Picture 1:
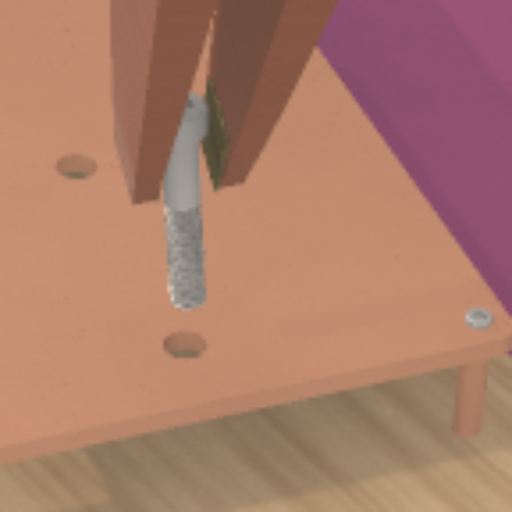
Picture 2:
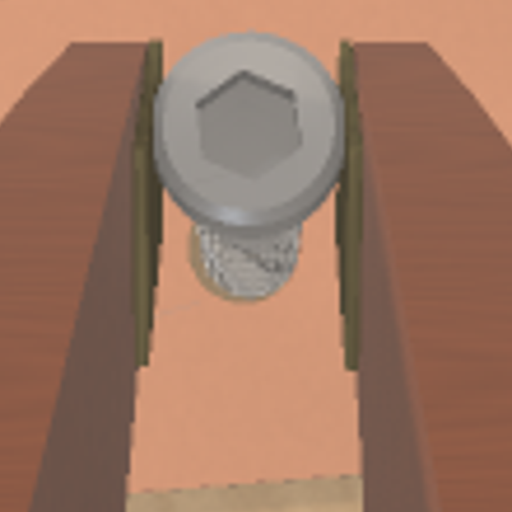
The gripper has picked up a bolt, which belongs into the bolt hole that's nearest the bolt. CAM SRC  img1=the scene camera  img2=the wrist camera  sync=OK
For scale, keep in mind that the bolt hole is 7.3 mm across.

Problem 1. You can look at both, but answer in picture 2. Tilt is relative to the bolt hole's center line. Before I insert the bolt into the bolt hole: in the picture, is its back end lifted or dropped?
Lifted
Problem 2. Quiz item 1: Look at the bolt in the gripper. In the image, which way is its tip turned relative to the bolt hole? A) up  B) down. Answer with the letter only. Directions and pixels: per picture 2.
B
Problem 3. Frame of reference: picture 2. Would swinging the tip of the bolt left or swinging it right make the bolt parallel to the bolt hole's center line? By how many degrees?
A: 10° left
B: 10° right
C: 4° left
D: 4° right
C
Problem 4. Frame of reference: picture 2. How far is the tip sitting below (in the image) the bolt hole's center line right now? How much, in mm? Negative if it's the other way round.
+1
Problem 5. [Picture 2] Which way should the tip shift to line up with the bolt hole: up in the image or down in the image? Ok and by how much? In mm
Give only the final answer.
1 mm up
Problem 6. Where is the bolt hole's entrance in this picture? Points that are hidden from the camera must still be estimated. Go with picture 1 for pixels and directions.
(185, 345)
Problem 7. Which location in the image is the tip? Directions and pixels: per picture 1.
(188, 299)
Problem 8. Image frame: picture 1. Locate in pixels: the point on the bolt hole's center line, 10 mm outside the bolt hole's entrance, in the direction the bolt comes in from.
(187, 295)
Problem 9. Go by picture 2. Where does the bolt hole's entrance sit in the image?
(243, 247)
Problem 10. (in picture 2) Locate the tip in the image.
(250, 250)
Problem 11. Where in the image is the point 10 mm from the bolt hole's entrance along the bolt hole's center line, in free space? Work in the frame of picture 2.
(254, 228)
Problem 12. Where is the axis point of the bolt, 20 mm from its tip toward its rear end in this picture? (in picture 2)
(249, 190)
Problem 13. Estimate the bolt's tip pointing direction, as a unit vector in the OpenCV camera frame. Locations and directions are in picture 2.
[0.06, 0.21, 0.98]
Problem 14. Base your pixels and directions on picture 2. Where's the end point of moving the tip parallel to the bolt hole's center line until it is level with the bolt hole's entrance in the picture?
(239, 267)
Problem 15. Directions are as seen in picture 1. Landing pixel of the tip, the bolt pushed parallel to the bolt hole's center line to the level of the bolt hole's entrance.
(185, 350)
